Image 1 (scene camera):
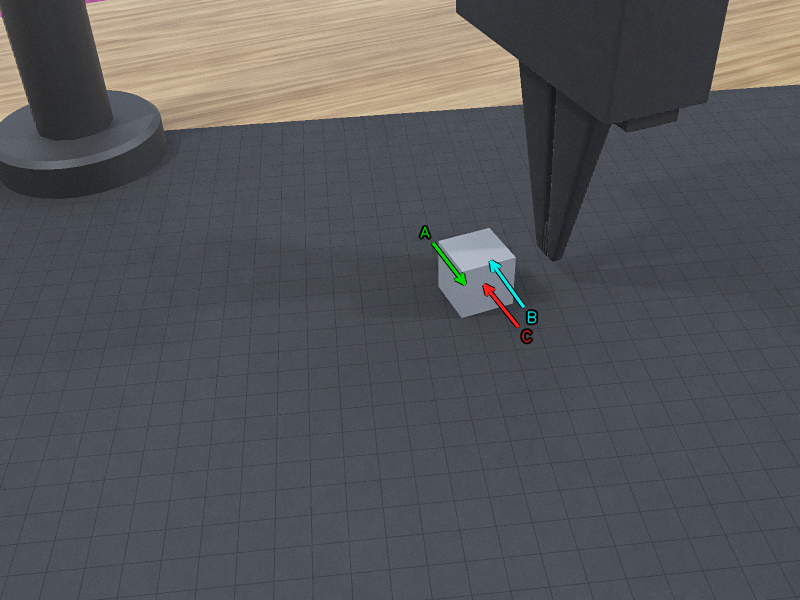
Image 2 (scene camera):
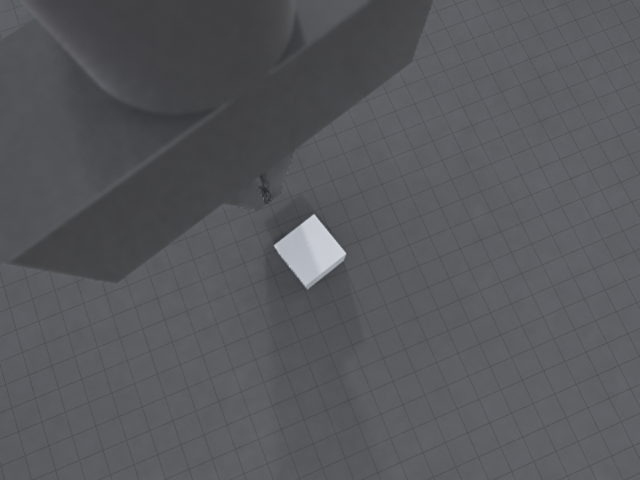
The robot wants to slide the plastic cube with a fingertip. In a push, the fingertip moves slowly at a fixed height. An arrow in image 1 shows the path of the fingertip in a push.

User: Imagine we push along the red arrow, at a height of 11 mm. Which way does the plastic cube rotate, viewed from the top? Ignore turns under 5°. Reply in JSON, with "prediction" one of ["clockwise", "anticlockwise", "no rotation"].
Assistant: {"prediction": "no rotation"}
